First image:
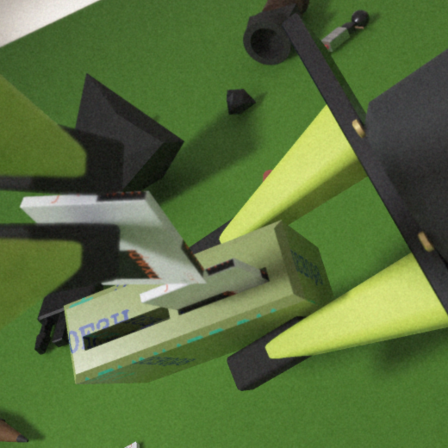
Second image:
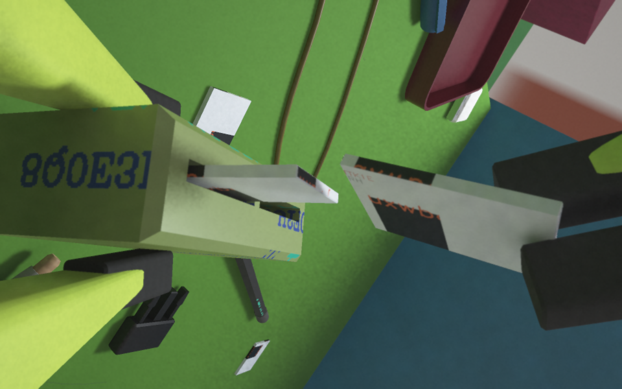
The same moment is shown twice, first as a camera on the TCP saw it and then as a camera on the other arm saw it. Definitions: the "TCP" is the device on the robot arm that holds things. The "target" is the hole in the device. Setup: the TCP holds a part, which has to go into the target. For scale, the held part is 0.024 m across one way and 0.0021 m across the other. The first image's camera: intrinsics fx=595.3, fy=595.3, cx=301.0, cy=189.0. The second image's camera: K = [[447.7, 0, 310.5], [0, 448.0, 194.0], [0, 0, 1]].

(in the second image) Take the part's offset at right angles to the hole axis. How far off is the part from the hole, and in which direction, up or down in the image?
3 mm up

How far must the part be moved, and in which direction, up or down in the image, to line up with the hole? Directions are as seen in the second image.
3 mm down

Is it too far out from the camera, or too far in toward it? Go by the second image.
Too far in toward the camera, 24 mm.

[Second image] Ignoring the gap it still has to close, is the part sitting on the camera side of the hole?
Yes

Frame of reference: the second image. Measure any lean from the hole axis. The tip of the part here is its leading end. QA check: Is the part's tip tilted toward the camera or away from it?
The tip is tilted 12° away from the camera.

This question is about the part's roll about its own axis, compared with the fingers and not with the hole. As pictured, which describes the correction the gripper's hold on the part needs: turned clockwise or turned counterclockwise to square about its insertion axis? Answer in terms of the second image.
It needs to be turned clockwise.

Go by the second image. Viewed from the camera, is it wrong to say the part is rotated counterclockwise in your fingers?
No

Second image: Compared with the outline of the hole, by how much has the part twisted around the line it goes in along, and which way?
Clockwise, 18°.

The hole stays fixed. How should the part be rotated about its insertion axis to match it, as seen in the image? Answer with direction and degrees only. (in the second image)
counterclockwise 18 degrees

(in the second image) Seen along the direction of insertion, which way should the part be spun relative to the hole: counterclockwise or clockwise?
It should be spun counterclockwise.

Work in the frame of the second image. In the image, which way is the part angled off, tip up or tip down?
Tip up

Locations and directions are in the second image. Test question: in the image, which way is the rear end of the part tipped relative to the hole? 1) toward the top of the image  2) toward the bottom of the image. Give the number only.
2

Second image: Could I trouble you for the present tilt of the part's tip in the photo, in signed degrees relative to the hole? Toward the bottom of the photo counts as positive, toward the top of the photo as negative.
-13°
